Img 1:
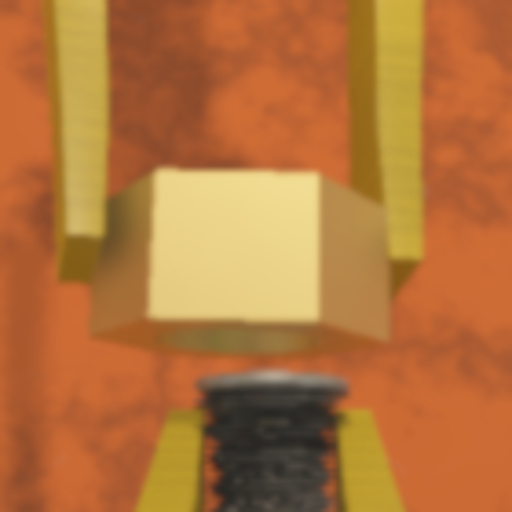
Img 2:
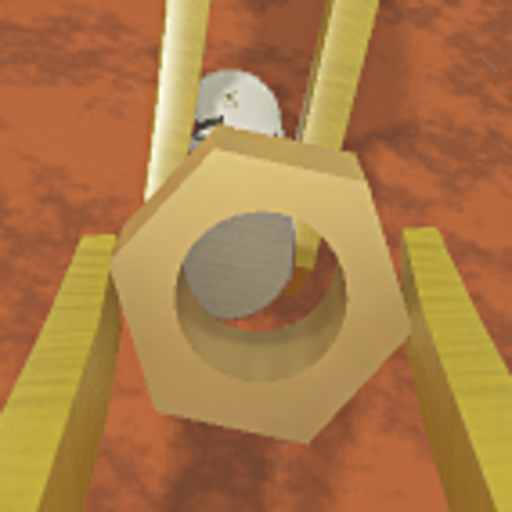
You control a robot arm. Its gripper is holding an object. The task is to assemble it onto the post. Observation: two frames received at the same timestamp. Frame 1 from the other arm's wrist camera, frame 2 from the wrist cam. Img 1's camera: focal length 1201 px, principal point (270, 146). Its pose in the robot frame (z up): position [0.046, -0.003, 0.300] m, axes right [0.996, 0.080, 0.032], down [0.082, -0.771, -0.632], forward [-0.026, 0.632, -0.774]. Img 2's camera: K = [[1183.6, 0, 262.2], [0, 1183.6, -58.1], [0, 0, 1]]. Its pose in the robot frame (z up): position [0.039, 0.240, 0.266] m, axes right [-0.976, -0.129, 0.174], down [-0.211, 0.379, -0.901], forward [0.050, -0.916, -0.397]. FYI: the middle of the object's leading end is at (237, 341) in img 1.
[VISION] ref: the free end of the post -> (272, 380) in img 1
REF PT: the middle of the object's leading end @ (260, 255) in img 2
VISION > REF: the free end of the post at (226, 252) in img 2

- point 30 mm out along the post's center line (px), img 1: (273, 183)
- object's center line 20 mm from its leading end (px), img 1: (241, 209)
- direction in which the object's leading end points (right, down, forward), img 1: [-0.02, 0.95, -0.30]
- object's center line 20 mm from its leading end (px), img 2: (260, 296)
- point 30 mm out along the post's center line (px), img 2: (225, 315)
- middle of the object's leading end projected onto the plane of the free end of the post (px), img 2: (259, 245)
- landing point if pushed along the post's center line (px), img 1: (237, 378)
